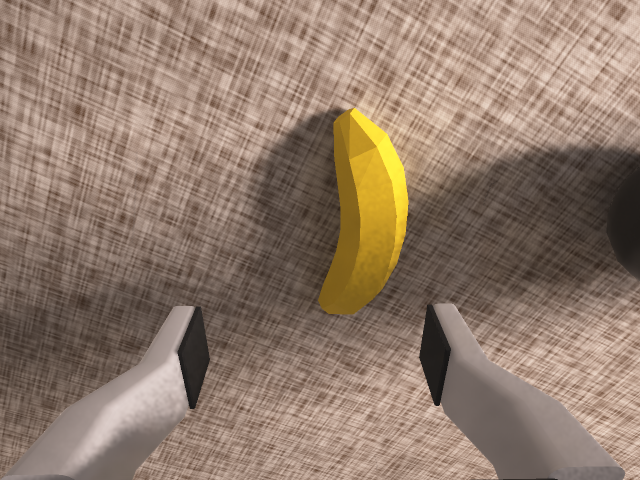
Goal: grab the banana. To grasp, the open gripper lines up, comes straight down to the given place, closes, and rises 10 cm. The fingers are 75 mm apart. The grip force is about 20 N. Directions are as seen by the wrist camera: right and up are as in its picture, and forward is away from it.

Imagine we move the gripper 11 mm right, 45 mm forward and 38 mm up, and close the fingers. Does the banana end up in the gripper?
Yes
